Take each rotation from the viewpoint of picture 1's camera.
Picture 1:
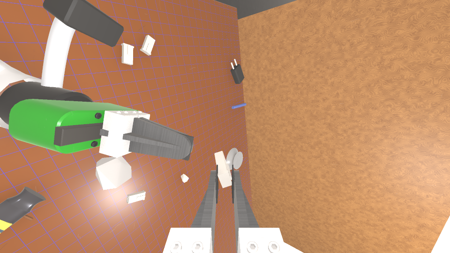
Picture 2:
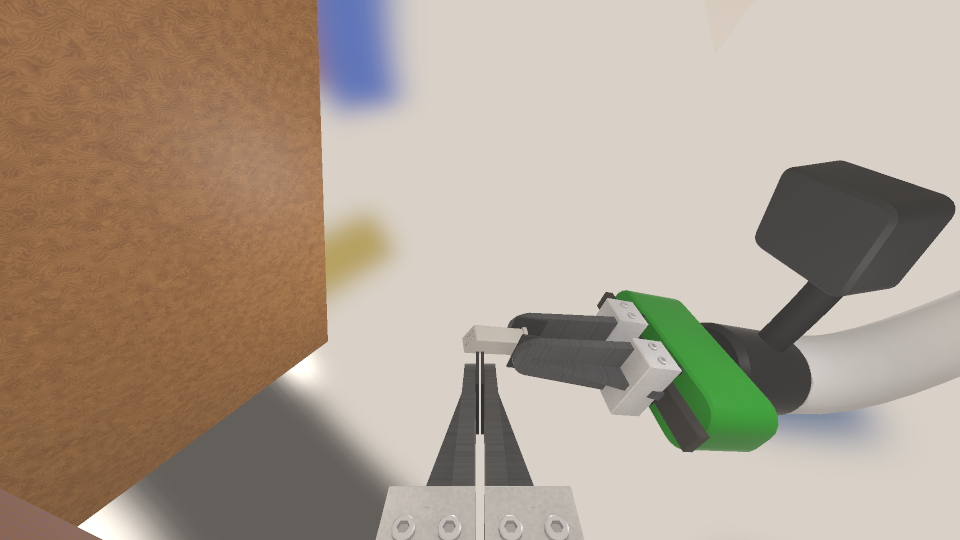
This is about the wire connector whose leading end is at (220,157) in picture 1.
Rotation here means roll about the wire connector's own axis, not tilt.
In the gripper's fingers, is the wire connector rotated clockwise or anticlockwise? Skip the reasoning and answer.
Anticlockwise
